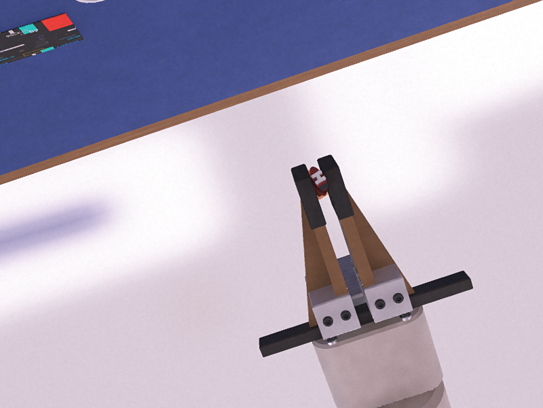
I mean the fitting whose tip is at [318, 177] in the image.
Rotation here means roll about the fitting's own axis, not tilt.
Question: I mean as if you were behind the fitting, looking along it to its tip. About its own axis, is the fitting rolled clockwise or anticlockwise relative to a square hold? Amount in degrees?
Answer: Clockwise, 13 deg
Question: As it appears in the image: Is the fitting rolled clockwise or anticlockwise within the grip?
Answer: Anticlockwise
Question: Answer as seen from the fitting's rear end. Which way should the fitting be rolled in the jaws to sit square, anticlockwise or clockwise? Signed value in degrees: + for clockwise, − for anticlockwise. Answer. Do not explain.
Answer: -13
